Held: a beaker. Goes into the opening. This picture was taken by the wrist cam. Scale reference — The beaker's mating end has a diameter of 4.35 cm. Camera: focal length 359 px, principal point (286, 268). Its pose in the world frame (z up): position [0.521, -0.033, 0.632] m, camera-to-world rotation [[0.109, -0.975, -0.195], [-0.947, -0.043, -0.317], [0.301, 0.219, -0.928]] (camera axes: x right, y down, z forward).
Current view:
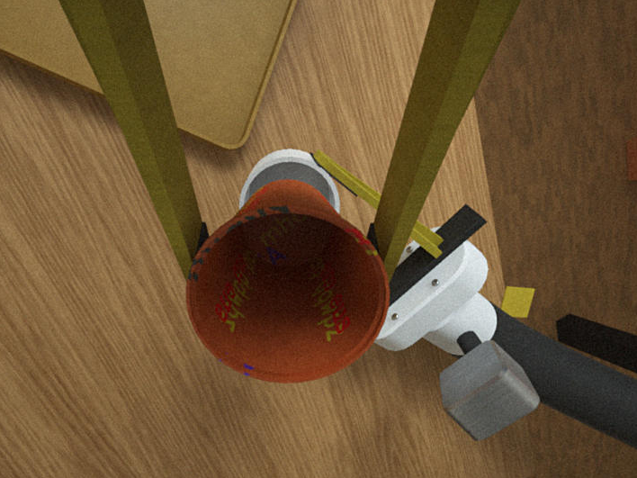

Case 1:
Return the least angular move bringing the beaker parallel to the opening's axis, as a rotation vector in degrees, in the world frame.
[0, 0, 0]
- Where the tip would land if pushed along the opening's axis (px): (287, 212)
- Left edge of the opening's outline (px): (243, 208)
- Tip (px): (287, 225)
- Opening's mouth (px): (289, 208)
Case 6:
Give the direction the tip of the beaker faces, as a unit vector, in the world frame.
[0.23, -0.27, -0.93]
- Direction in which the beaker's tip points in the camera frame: [0.00, -0.42, 0.91]
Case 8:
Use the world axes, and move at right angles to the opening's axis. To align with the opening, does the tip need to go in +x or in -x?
+x
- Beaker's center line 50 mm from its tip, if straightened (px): (286, 271)
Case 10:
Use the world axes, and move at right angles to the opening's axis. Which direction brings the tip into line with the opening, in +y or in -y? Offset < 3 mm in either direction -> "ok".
ok
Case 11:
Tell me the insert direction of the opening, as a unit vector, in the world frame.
[0.23, -0.28, -0.93]
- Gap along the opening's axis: 22.5 mm
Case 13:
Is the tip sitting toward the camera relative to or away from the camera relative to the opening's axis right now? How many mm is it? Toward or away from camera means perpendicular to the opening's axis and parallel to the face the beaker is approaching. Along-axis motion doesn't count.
Away, 2.0 mm
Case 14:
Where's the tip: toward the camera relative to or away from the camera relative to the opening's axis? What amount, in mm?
Away, 2.0 mm
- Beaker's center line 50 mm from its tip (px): (287, 271)
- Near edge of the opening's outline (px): (289, 161)
